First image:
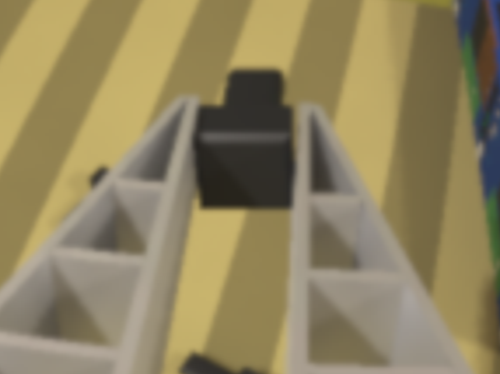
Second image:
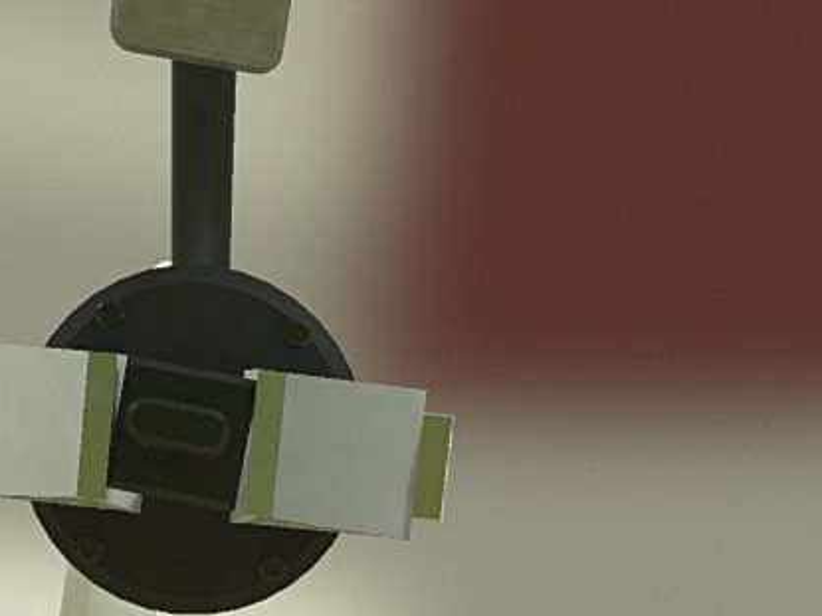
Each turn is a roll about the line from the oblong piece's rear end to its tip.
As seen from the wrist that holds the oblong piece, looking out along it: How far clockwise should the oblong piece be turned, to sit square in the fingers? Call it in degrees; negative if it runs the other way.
4.9
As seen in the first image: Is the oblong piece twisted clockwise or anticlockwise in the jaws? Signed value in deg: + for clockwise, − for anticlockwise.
-4.9
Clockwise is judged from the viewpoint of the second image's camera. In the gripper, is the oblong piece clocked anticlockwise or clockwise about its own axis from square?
Clockwise
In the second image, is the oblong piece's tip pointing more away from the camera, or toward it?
Toward
